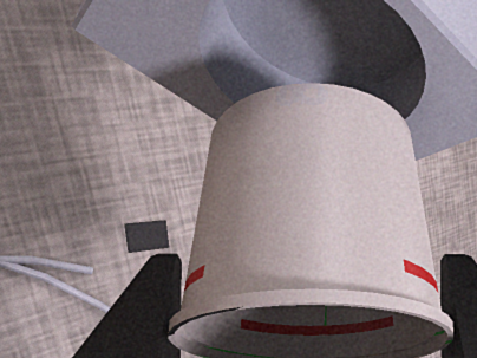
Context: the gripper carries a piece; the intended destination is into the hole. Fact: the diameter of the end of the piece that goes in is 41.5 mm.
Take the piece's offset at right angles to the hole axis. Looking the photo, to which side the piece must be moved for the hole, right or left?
Left

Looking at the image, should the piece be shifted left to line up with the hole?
Yes

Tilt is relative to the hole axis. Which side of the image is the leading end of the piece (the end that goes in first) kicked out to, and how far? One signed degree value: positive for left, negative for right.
12°

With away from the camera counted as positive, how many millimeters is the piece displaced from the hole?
7.8 mm

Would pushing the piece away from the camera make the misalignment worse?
Yes
